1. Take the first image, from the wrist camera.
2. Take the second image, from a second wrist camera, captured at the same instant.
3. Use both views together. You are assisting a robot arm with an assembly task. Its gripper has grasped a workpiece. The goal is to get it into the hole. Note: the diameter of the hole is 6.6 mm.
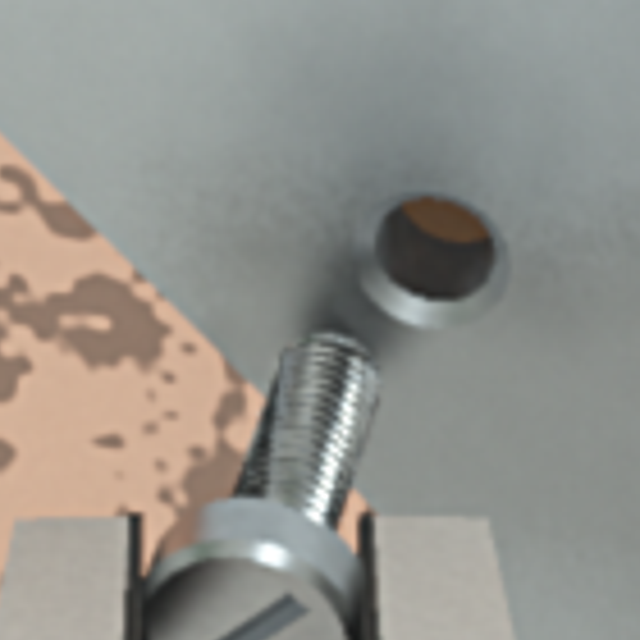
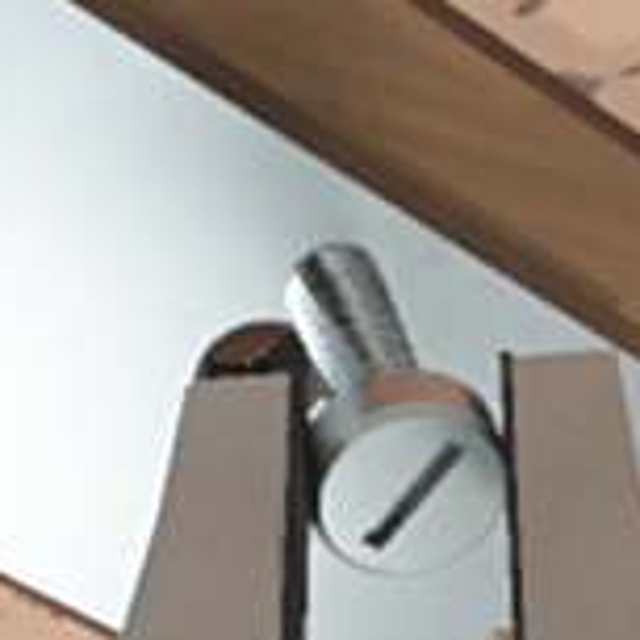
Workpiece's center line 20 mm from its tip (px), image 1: [256, 602]
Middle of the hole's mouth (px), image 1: [431, 260]
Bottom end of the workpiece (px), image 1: [329, 376]
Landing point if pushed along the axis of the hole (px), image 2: [327, 266]
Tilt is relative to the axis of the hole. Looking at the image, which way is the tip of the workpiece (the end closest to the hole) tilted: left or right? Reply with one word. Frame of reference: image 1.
left
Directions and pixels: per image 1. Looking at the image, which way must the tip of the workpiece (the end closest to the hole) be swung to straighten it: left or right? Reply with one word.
right
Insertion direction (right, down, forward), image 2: [-0.23, -0.53, 0.81]
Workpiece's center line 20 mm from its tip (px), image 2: [402, 466]
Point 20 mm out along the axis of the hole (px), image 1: [353, 477]
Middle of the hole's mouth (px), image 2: [260, 378]
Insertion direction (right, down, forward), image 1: [0.23, -0.60, 0.77]
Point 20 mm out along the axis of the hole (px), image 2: [330, 566]
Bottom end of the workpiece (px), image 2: [334, 282]
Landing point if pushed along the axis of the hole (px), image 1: [336, 356]
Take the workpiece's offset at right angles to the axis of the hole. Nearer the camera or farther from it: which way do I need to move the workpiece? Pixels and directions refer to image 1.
Nearer the camera.
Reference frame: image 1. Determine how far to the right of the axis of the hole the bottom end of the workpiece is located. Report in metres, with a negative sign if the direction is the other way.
-0.003
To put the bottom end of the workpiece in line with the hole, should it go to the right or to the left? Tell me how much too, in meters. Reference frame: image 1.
Right, 0.003 m
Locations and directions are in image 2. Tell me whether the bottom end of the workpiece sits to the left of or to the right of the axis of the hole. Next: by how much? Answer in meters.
Right, 0.006 m
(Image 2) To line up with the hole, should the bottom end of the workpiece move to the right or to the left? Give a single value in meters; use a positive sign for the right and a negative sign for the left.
-0.006
